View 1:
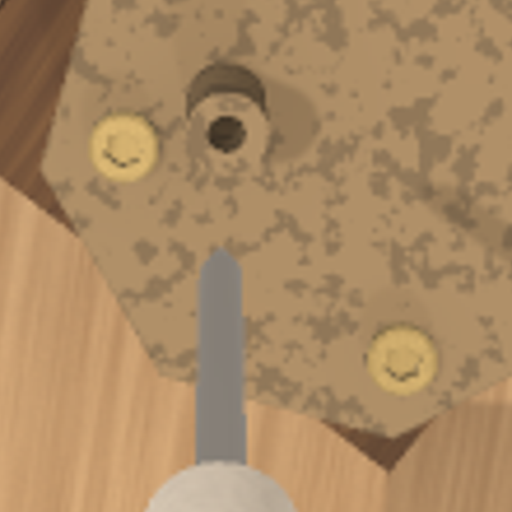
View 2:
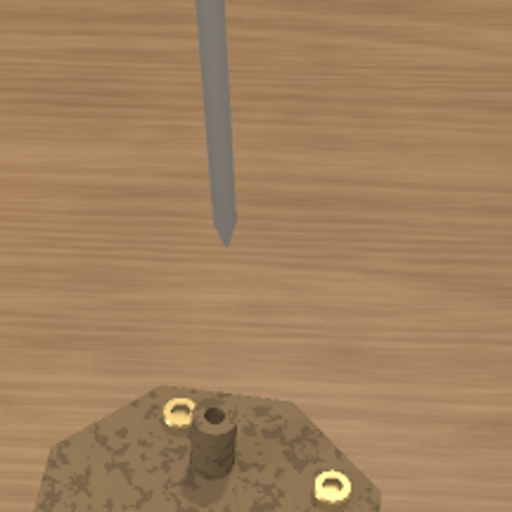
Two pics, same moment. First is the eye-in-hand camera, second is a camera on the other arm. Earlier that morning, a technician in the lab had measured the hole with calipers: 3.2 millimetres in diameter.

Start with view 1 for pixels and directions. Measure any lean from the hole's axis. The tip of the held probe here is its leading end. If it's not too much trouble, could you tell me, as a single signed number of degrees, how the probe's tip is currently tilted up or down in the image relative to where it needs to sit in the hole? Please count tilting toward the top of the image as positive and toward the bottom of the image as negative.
+5°
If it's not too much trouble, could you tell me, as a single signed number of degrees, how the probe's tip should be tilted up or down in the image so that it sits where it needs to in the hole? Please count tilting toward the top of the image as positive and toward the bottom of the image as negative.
-5°
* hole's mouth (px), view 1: [226, 134]
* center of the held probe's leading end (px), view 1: [220, 250]
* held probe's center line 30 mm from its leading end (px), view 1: [220, 453]
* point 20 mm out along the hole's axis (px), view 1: [227, 198]
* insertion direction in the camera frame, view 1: [-0.01, -0.13, 0.99]
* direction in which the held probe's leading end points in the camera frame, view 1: [-0.01, -0.22, 0.98]
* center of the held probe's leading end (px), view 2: [226, 246]
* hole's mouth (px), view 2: [214, 415]
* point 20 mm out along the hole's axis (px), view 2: [220, 327]
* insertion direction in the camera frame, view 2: [0.01, 0.55, 0.83]
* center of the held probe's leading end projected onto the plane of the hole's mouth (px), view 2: [216, 412]
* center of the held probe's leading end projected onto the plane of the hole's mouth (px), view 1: [220, 131]
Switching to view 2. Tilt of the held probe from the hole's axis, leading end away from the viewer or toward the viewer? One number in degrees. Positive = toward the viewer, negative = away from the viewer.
-1
